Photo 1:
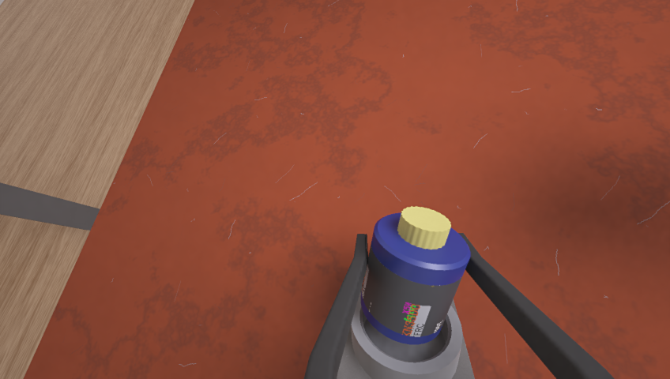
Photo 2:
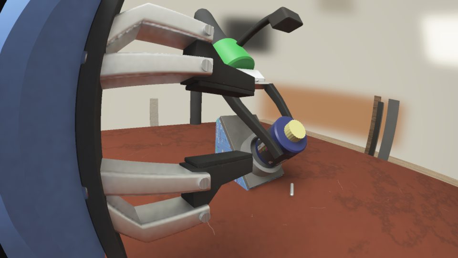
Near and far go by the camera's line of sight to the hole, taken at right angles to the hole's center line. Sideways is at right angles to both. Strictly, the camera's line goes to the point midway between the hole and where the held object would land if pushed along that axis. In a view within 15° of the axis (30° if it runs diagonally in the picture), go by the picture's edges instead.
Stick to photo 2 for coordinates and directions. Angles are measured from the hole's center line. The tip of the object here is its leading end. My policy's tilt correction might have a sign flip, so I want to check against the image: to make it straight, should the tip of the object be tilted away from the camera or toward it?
The tip should be tilted toward the camera.

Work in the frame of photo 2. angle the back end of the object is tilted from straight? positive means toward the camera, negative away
+10°

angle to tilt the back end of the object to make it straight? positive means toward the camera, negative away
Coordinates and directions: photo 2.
-10°

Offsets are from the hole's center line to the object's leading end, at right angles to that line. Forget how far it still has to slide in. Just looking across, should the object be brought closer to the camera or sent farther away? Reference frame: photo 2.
closer

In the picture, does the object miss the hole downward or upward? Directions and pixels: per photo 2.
It misses downward in the picture.

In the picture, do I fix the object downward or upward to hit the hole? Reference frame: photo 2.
Fix it upward in the picture.

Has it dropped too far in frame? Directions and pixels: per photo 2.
Yes
